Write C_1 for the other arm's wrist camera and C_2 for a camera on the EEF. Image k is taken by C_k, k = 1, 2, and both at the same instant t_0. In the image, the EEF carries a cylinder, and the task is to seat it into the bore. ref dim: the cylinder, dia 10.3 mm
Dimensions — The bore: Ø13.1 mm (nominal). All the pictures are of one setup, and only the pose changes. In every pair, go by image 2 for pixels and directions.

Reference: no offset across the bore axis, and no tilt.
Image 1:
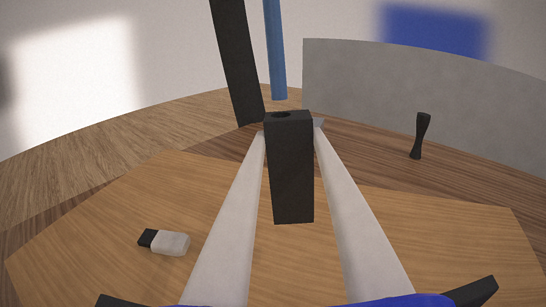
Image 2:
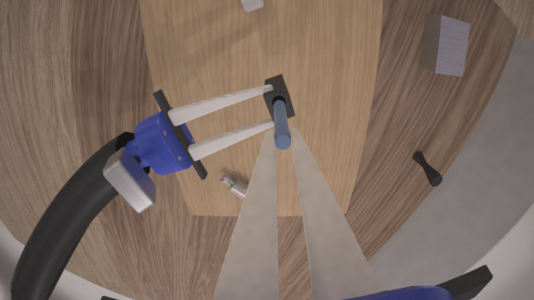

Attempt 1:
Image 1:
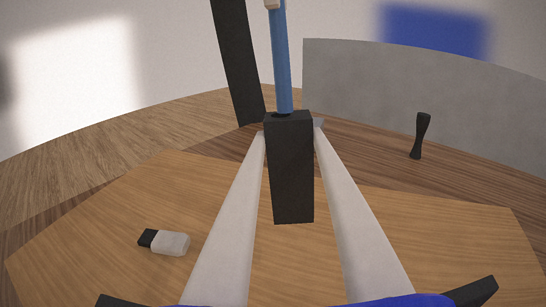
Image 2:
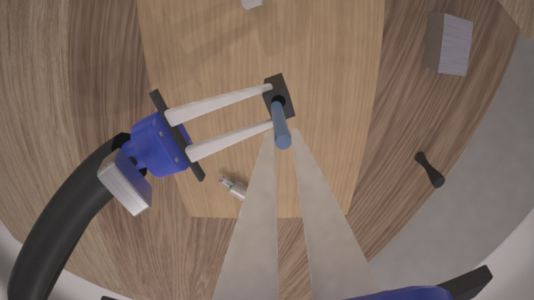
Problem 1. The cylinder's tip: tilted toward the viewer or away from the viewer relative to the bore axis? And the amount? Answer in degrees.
away, 1 deg
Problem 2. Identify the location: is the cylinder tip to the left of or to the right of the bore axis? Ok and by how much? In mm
left, 2.4 mm
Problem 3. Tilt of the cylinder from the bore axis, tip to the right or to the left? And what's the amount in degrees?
left, 2 deg
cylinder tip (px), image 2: [276, 106]
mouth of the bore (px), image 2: [278, 101]
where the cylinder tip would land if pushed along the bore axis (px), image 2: [276, 105]

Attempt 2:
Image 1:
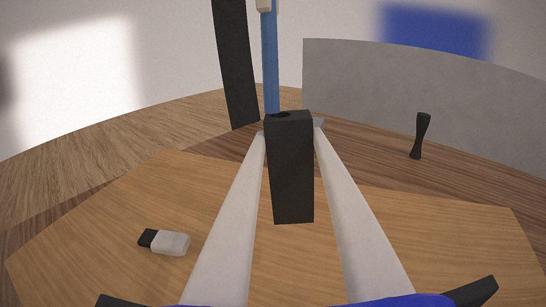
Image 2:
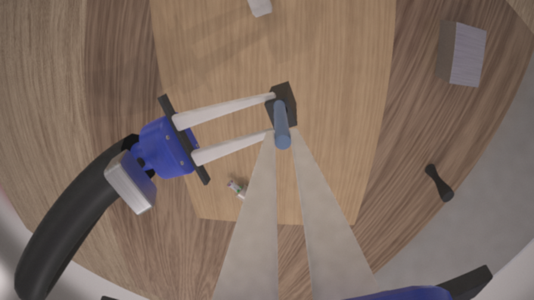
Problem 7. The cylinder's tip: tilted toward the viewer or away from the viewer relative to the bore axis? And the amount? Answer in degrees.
0 deg
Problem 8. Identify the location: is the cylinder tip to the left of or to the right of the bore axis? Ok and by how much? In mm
left, 1.8 mm
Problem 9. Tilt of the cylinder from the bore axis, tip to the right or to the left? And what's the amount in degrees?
left, 5 deg
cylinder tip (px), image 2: [279, 105]
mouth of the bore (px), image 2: [280, 110]
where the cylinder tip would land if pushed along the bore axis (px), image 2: [279, 104]
